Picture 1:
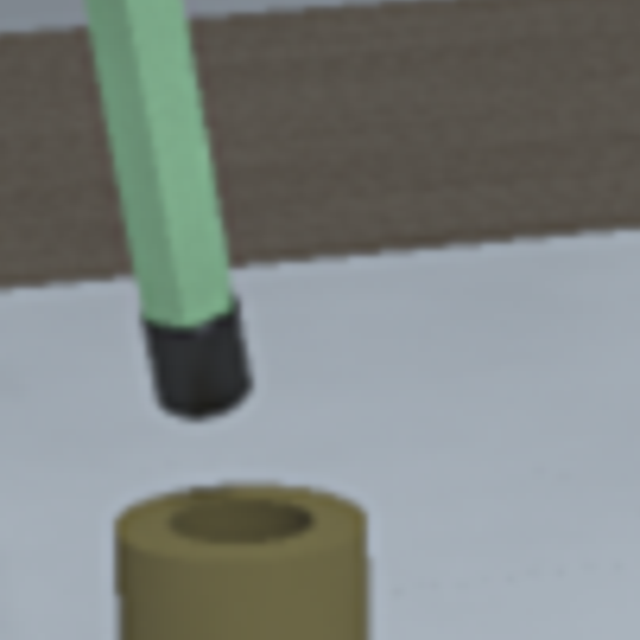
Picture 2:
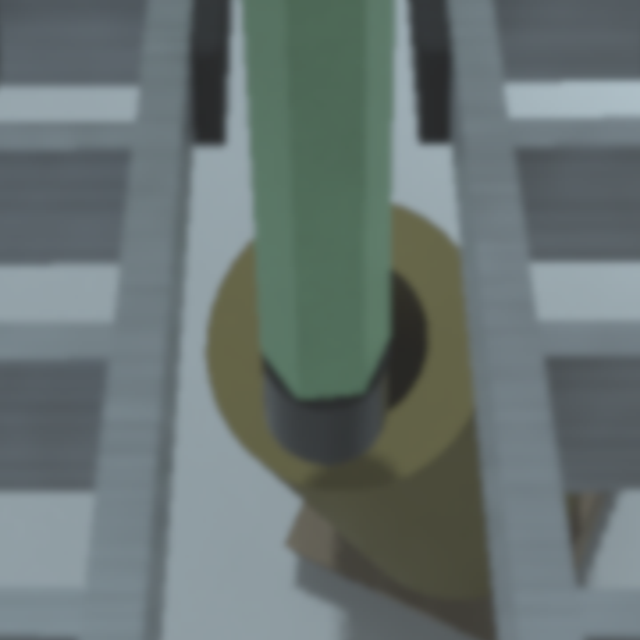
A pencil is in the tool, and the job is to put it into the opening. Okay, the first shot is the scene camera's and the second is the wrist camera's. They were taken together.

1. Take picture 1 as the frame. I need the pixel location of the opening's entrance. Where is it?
(241, 521)
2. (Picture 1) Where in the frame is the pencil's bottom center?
(205, 399)
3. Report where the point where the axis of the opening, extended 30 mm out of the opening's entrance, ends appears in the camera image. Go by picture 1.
(233, 202)
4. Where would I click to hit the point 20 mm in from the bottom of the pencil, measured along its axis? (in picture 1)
(172, 215)
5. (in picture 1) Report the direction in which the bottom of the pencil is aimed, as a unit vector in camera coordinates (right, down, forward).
[0.13, 0.85, 0.52]
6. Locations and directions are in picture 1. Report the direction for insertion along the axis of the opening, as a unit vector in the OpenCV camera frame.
[0.02, 0.97, 0.26]
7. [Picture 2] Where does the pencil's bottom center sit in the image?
(325, 412)
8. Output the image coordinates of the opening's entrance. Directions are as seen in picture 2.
(345, 339)
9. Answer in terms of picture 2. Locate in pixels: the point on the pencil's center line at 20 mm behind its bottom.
(323, 280)
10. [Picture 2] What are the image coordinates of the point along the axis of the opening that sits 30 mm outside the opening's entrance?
(253, 229)
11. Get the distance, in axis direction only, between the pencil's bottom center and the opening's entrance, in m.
0.010
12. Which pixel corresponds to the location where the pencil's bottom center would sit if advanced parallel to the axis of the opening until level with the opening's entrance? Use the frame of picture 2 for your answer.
(352, 440)
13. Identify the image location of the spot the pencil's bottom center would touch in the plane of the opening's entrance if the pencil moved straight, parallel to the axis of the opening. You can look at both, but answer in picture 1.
(208, 498)
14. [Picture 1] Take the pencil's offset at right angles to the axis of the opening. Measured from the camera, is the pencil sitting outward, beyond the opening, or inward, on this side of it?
Outward
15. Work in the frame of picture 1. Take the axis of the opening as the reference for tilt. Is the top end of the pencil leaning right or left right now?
Left
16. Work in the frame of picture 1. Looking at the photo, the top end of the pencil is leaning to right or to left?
left
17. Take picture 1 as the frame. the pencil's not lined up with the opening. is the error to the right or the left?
to the left
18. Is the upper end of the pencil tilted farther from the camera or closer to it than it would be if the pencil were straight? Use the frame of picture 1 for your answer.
closer
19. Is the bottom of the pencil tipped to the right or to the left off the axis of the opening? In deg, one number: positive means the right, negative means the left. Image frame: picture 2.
-12
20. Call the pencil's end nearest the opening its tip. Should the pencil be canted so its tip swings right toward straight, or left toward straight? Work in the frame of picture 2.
Right
